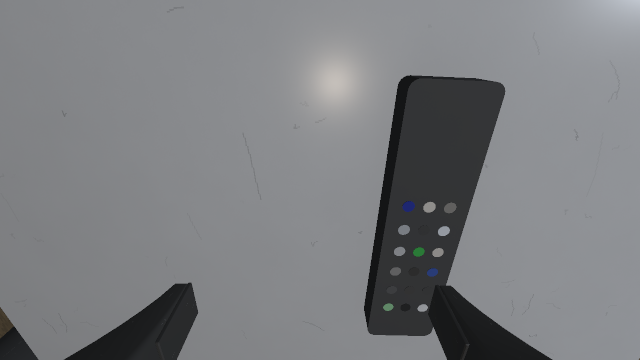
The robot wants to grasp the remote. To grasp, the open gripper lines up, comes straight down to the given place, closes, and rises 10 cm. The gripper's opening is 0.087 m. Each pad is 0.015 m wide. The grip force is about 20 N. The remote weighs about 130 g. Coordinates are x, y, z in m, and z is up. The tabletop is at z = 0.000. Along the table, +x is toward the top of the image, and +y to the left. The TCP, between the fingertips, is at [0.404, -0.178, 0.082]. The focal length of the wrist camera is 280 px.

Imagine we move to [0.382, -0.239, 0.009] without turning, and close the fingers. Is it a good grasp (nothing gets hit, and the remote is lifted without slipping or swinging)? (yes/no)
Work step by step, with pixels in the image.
Open fingertips: [343, 230] and [479, 232]
Their height above the table: 0.009 m
Way in: clear.
The fingers overlap it by 0.010 m from their tips.
Width at the pads: 0.046 m
Once gripped, the pads press on it head-on.
Weight: about 130 g
Center of mass: [417, 226], 0.004 m horizontally from the middle of where it's gripped
The pads can hold that.
Answer: yes

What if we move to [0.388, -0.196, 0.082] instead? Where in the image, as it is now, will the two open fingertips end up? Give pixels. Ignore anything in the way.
[249, 327] and [470, 328]

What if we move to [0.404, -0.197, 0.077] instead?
[250, 286] and [475, 288]

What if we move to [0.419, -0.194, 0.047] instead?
[256, 211] and [444, 214]

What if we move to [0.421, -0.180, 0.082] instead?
[192, 261] and [445, 263]

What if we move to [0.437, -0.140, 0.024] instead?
[152, 158] and [325, 161]
